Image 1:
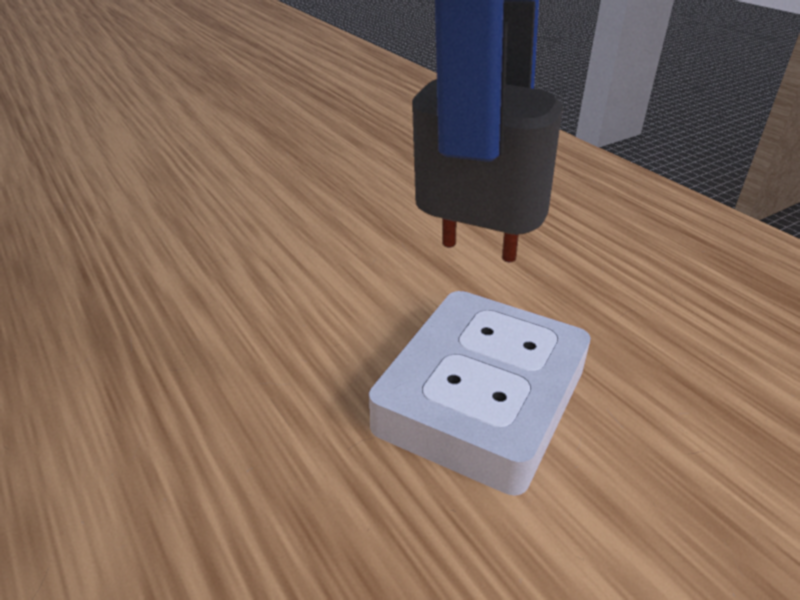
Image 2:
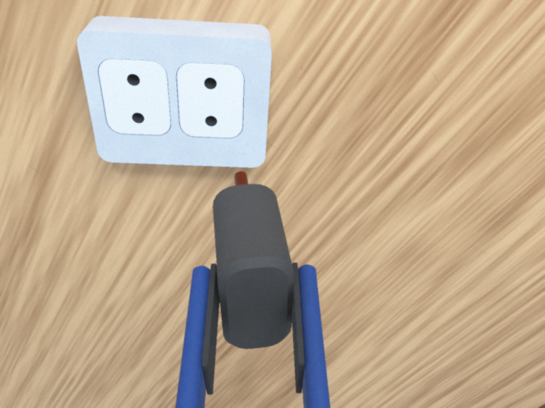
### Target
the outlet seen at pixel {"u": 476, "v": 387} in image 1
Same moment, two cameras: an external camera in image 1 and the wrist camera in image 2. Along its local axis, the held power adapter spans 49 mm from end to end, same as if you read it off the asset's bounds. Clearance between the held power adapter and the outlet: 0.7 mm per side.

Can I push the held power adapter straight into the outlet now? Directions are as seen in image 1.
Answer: Not yet. Swing the held power adapter's back end 2° to the right and 6° away from the viewer, pivoting on its tip. Turn it 3° clockwise, as seen from its back end. Move the held power adapter 4.3 mm to the right and 15.3 mm away from the viewer. Then guide it straight in.
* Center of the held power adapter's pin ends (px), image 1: (478, 251)
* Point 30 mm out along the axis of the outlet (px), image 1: (483, 327)
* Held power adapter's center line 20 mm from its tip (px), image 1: (481, 195)
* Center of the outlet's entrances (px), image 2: (210, 102)
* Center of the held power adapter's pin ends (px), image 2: (241, 198)
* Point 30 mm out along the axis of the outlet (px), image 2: (205, 136)
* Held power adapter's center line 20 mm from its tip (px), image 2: (247, 237)
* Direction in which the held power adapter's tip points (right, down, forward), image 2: [-0.14, -0.63, 0.77]
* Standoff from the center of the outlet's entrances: 71.4 mm
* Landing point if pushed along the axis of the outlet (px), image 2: (245, 102)
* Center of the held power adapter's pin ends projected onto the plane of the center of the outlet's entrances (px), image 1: (461, 415)
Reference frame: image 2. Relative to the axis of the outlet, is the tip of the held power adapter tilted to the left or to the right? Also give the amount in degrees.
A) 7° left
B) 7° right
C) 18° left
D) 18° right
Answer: A
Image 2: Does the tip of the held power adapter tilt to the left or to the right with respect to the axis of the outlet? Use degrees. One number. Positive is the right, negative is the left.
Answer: -7
